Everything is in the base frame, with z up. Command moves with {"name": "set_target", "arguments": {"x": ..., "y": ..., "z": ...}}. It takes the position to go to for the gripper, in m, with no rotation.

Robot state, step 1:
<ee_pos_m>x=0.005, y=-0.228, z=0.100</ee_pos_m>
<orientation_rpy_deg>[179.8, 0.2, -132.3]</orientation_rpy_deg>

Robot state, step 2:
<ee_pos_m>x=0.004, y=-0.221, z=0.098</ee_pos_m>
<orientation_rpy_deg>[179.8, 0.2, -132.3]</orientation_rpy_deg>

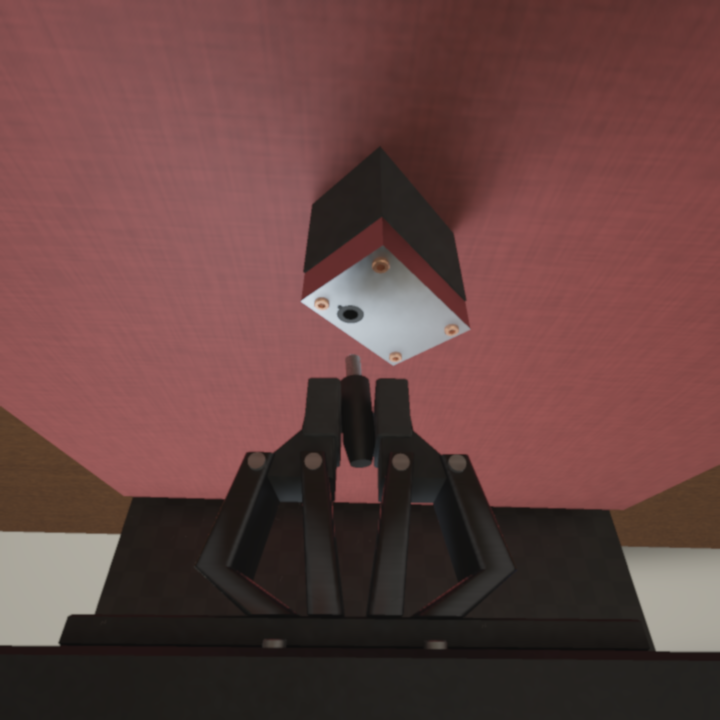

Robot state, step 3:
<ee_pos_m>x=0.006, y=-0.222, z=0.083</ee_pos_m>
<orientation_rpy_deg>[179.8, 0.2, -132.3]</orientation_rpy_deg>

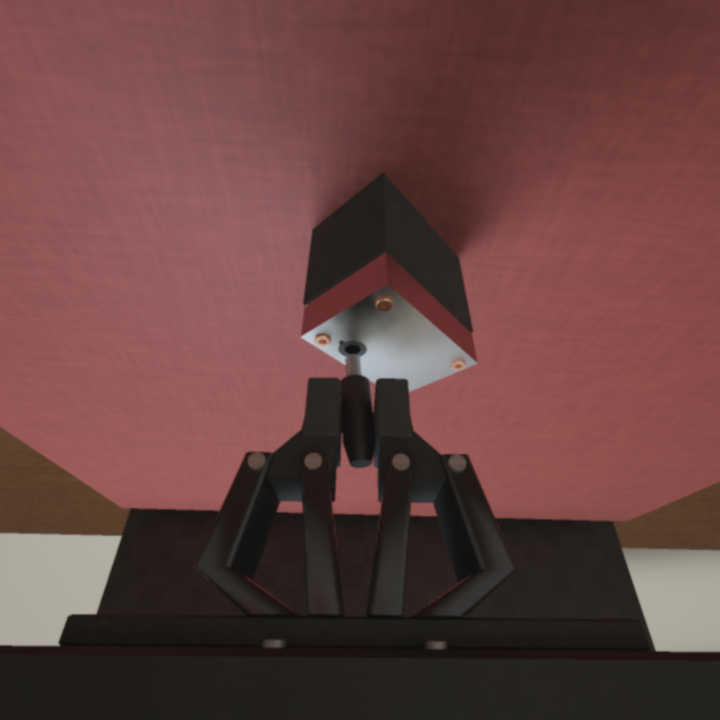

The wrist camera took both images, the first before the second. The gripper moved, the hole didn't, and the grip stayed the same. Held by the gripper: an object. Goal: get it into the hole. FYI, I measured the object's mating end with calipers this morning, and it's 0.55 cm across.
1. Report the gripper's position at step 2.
x=0.004, y=-0.221, z=0.098

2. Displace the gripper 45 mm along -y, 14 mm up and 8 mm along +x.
{"name": "set_target", "arguments": {"x": 0.014, "y": -0.267, "z": 0.097}}

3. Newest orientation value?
[179.8, 0.2, -132.3]
